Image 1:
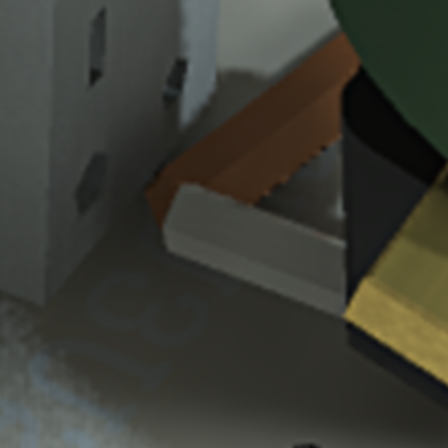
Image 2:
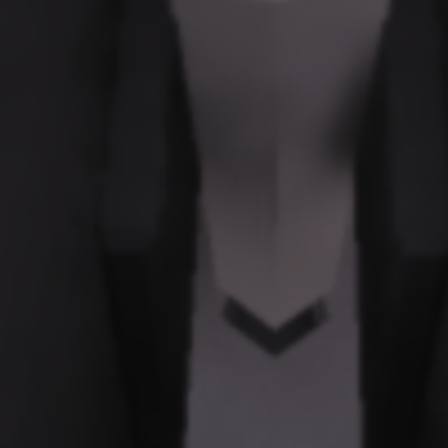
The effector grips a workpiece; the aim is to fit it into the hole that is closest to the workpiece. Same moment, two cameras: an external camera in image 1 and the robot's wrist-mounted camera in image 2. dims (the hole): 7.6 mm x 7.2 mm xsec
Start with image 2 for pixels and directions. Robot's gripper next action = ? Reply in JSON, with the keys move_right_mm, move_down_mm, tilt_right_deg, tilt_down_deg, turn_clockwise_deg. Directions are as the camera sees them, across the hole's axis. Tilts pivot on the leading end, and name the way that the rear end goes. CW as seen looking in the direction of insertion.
{"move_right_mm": 0.0, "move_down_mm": 0.0, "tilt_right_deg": 0, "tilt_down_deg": 0, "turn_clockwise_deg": 0}
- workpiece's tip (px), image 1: [178, 214]
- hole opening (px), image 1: [92, 182]
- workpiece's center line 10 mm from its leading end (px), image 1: [267, 248]
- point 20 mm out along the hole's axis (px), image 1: [267, 248]
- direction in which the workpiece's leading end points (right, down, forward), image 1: [-0.89, -0.32, 0.32]
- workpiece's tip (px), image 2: [275, 268]
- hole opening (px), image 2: [275, 300]
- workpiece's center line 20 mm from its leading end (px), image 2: [277, 172]
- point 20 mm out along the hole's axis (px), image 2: [276, 226]
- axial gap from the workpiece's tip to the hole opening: 10 mm
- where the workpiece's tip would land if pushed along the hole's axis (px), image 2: [275, 300]
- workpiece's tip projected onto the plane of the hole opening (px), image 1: [92, 181]
